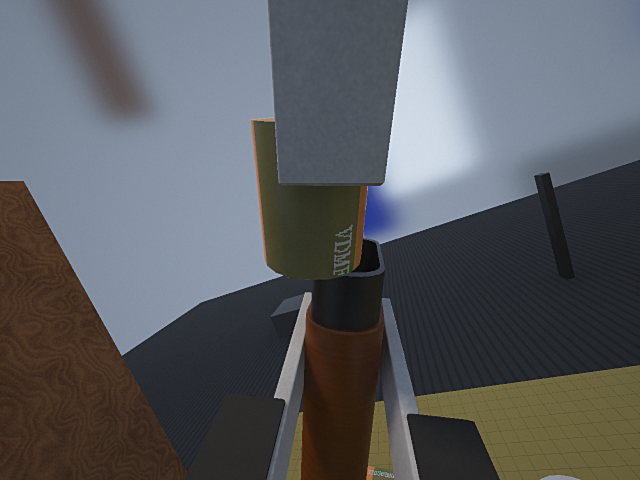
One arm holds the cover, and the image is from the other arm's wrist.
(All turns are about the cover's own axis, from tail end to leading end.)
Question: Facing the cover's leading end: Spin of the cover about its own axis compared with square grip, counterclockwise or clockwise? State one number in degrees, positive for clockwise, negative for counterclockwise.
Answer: -7
